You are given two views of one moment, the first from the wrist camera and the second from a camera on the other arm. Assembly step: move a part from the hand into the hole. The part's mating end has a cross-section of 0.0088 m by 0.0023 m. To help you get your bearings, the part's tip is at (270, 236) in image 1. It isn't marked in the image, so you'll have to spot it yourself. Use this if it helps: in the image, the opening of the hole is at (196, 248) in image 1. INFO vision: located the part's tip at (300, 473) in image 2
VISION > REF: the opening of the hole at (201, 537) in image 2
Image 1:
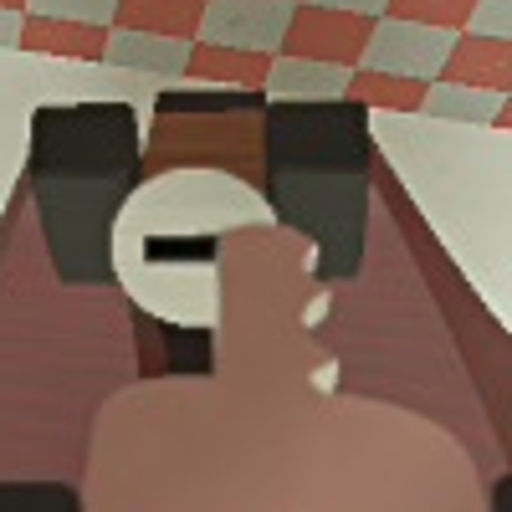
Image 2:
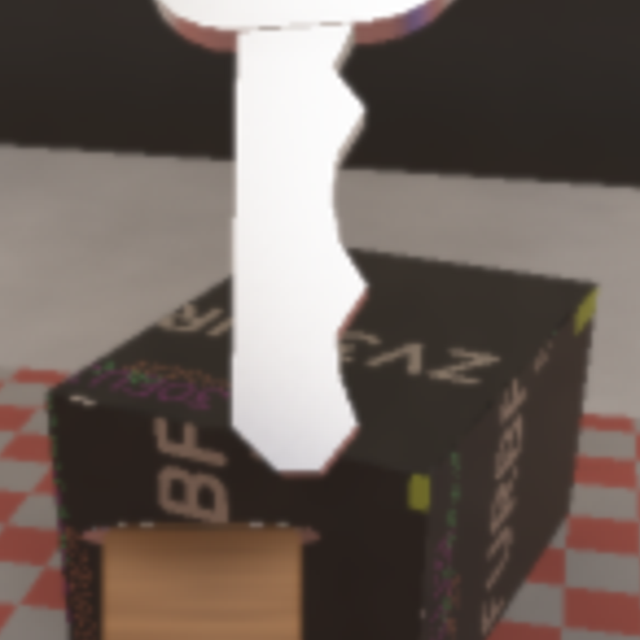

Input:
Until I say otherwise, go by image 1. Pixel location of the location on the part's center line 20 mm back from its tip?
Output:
(276, 339)
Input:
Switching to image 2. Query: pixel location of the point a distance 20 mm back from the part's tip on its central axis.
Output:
(303, 182)
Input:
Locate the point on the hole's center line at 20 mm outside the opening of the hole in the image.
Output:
(201, 232)
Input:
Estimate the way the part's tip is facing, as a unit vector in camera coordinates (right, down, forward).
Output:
[-0.02, 0.99, -0.13]
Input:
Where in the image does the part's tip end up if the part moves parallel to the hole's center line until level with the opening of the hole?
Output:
(301, 542)
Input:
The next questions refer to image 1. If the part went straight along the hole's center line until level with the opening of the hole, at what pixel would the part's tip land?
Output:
(270, 216)
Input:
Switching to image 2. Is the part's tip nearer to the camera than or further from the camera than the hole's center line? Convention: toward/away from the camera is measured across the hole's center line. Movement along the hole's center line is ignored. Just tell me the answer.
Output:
further
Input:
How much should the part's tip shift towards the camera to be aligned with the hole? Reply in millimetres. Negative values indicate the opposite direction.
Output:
+3.1
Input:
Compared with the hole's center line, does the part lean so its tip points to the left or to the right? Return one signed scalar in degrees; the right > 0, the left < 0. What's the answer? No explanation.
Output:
-1
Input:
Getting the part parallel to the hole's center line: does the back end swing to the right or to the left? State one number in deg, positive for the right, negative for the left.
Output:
-1
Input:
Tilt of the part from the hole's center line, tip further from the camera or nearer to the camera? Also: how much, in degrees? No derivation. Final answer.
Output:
0°
